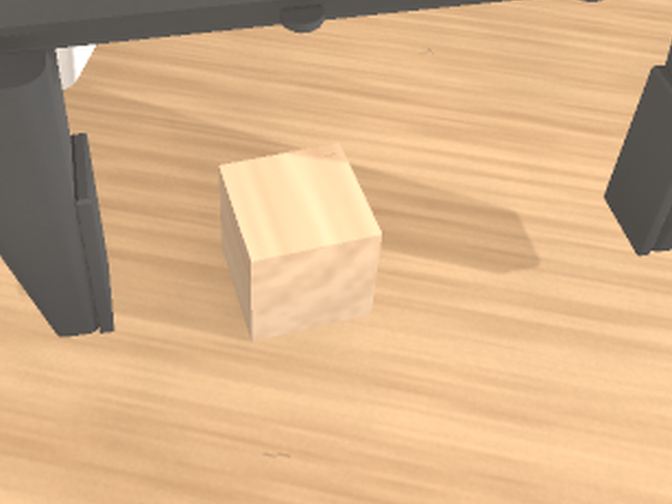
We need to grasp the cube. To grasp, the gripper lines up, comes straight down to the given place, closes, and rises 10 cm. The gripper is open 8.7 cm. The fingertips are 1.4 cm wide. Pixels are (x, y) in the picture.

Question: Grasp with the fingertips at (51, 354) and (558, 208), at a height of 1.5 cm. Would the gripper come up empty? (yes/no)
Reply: no
